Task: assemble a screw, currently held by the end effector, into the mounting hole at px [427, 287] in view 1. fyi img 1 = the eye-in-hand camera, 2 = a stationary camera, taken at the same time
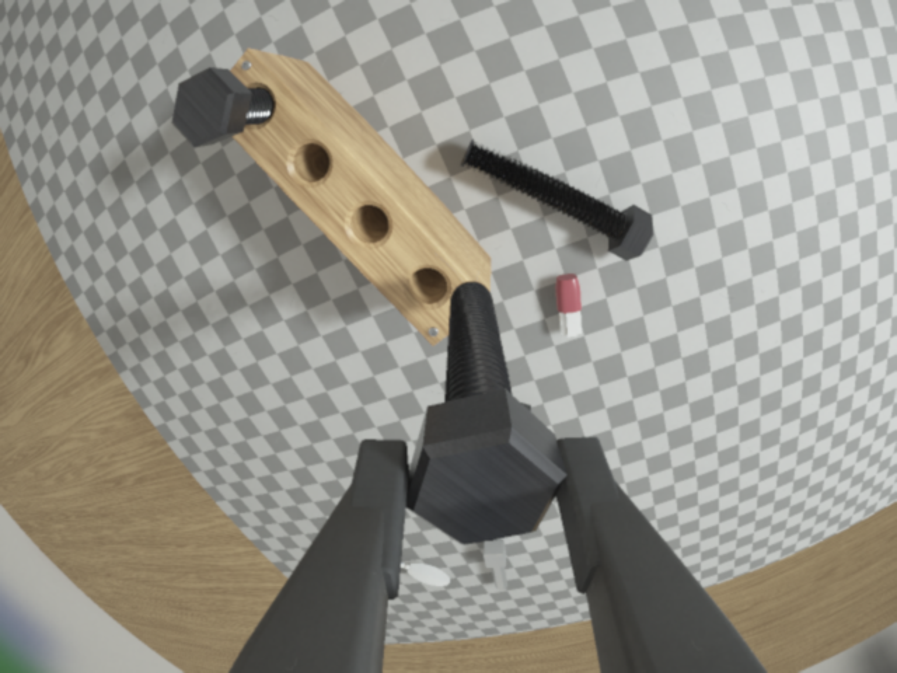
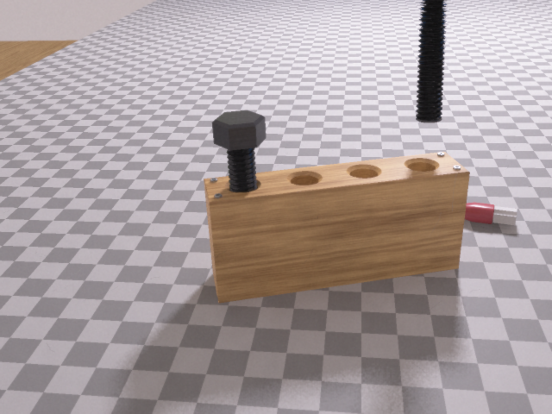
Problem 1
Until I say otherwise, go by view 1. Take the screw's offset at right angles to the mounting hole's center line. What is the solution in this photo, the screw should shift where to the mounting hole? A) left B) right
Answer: A

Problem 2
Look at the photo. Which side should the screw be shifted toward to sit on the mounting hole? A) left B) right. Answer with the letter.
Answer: A

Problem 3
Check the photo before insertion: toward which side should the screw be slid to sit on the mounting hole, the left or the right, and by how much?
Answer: The left, 17.9 mm

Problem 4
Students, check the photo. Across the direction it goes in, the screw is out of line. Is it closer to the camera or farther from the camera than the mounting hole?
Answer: Closer

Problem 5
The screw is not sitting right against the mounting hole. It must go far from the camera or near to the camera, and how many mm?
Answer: Far from the camera, by 8.3 mm.

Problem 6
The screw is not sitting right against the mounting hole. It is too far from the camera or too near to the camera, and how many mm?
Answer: Too near to the camera, by 8.3 mm.

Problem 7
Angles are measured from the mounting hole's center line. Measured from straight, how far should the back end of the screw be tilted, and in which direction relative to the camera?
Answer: 5°, away from the camera

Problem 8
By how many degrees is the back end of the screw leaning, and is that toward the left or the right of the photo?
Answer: 3°, toward the right.

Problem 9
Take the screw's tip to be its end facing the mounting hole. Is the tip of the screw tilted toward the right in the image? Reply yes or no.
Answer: no

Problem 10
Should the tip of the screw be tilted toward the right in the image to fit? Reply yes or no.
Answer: yes
